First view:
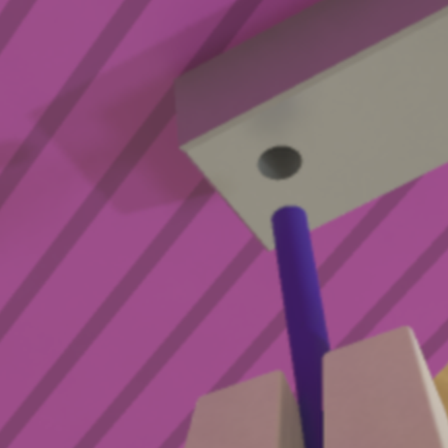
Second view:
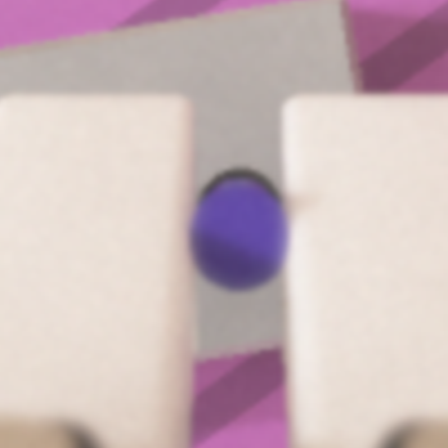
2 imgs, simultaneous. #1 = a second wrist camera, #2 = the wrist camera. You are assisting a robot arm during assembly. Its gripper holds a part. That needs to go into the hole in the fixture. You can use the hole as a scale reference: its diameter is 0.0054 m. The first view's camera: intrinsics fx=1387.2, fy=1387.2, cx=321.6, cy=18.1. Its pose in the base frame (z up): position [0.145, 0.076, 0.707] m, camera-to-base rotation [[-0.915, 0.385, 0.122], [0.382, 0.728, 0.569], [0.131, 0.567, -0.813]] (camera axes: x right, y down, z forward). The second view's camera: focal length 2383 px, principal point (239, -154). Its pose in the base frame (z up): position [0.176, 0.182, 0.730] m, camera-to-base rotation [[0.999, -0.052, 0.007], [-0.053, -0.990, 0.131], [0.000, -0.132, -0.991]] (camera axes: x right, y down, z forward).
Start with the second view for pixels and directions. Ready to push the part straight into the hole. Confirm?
Yes. It's lined up and straight, so push it straight in.
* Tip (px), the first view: (288, 218)
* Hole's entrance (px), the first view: (279, 162)
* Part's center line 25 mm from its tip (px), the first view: (317, 393)
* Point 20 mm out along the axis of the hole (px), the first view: (299, 285)
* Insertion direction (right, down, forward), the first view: [-0.13, -0.57, 0.81]
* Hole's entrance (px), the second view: (239, 212)
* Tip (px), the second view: (239, 215)
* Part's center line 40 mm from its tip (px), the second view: (239, 237)
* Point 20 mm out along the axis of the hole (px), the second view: (239, 219)
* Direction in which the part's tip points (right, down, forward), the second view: [0.00, 0.13, 0.99]
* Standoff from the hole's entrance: 9.6 mm
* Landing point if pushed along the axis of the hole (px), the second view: (239, 212)
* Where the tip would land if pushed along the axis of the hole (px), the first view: (279, 162)
